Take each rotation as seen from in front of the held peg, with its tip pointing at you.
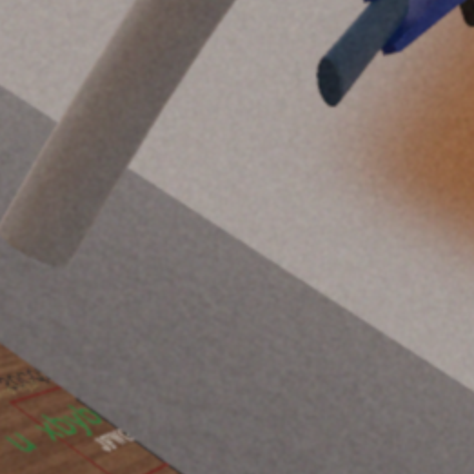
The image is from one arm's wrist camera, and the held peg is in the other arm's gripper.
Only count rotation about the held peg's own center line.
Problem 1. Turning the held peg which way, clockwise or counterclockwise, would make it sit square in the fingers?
Counterclockwise
